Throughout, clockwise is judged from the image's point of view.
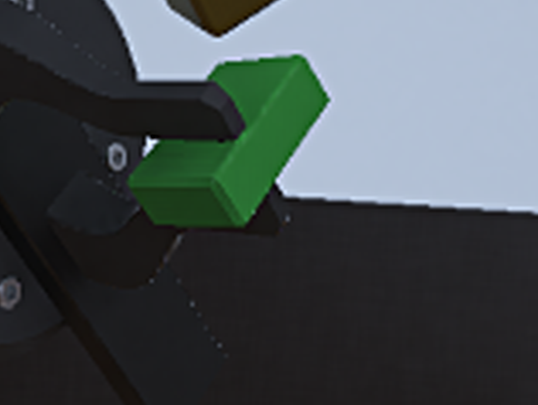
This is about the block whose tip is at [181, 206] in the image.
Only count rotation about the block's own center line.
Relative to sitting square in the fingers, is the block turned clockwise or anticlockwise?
anticlockwise
